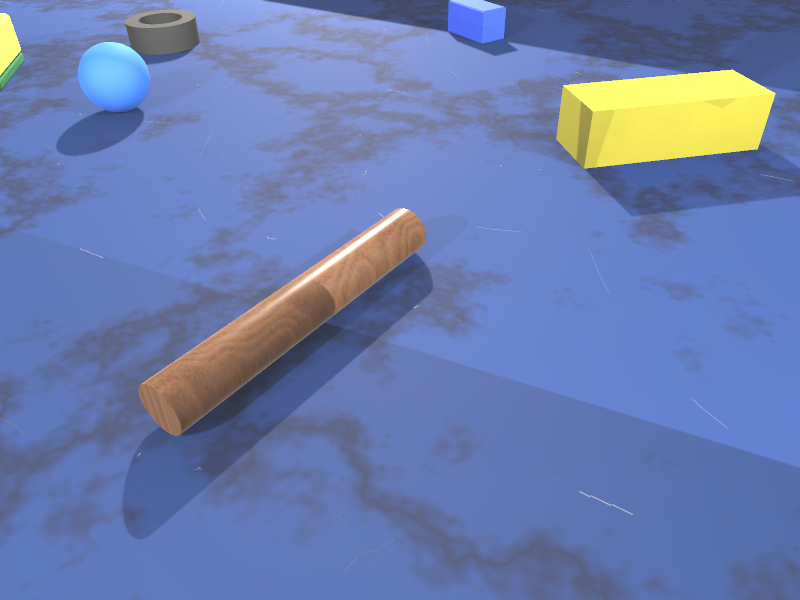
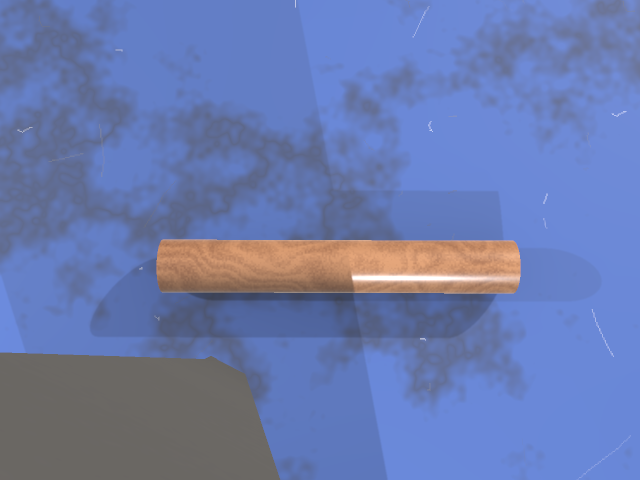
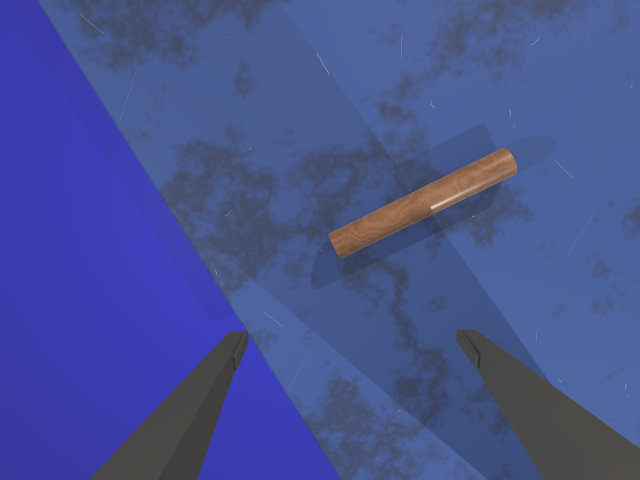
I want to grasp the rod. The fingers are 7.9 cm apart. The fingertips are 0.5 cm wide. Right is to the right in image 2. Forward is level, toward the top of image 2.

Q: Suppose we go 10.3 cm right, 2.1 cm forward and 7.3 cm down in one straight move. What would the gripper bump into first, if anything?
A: Nothing
